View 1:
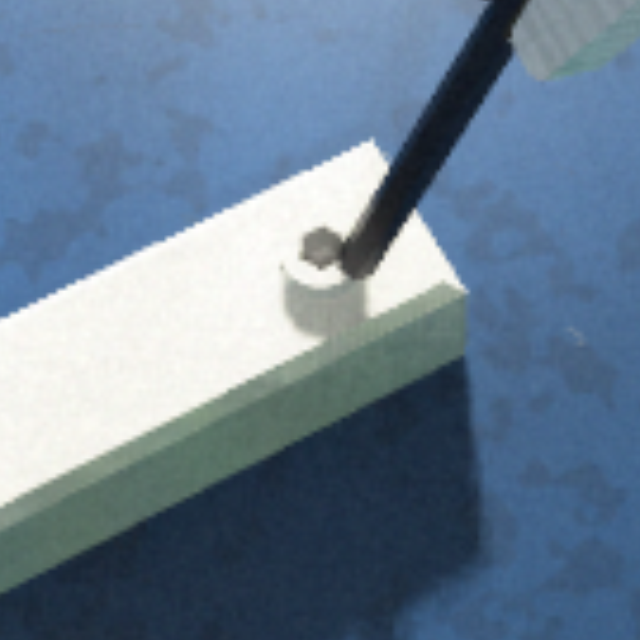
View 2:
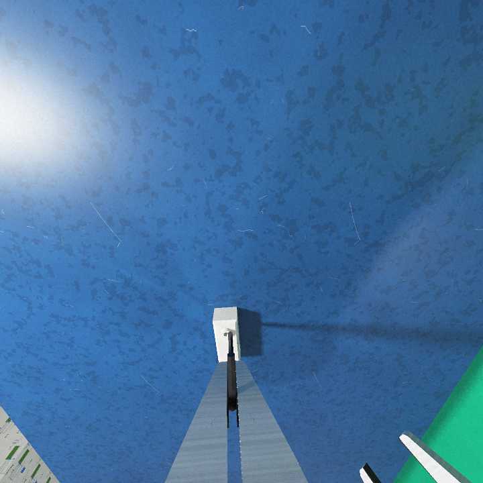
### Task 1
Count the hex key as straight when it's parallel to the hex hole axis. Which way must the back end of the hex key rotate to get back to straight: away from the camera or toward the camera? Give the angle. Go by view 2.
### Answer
Away from the camera, 21°
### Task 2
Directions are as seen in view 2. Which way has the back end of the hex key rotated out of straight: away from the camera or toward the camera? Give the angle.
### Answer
Toward the camera, 21°
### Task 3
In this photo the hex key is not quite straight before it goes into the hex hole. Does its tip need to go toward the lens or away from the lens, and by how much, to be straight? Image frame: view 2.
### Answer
Toward the lens, 21°
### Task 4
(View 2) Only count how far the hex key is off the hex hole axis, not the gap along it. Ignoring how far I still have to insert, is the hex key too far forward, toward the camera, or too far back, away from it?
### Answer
It's too far forward.
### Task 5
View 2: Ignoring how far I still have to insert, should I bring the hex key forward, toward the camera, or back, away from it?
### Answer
I should bring it back.
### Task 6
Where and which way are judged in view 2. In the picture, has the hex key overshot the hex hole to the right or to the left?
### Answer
It has overshot to the right.
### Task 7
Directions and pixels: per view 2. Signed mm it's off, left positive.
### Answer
-3 mm
